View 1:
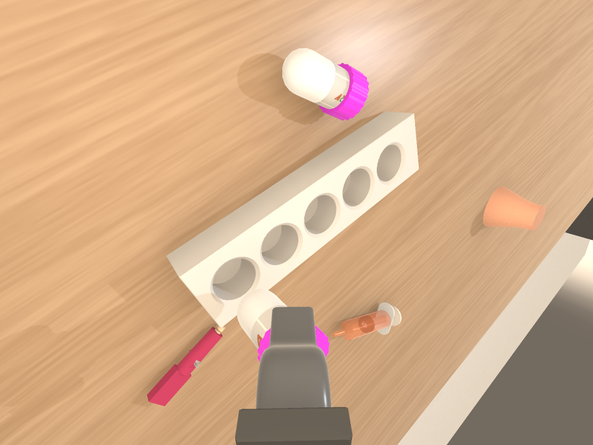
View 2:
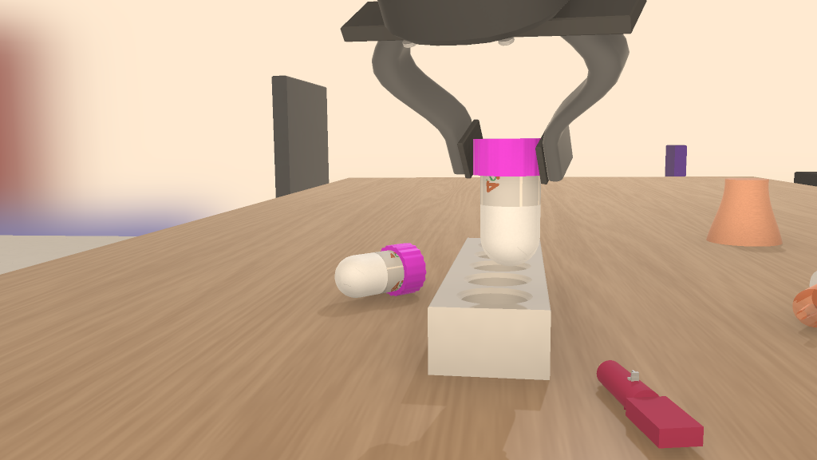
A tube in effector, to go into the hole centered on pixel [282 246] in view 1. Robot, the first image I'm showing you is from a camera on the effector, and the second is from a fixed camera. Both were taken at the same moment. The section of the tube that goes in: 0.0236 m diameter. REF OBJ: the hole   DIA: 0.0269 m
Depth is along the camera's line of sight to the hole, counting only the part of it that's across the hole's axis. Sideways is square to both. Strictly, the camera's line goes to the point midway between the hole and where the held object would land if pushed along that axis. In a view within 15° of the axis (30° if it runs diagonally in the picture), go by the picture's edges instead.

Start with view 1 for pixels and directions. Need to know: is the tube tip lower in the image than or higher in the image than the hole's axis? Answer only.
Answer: Lower
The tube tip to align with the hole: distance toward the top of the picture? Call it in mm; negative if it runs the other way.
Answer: +35.3
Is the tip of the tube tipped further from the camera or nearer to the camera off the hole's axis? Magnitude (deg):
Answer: 0°
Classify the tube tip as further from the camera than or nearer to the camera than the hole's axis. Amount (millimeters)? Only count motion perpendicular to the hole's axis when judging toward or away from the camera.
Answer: 2.5 mm nearer
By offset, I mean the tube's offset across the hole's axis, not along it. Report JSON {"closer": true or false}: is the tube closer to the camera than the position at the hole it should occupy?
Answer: {"closer": true}
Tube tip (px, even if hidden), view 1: [249, 300]
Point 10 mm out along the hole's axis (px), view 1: [291, 253]
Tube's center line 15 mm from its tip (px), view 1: [263, 315]
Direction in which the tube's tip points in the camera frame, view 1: [-0.57, -0.34, 0.75]
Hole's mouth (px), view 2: [497, 279]
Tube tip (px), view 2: [509, 265]
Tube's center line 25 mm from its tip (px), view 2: [510, 203]
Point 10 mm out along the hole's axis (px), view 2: [497, 257]
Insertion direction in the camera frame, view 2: [0.01, 0.99, 0.13]
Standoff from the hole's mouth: 12.8 mm
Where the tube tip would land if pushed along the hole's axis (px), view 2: [509, 296]
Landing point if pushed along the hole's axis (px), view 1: [239, 288]
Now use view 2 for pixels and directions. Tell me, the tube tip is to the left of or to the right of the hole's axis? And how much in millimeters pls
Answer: 5.1 mm right
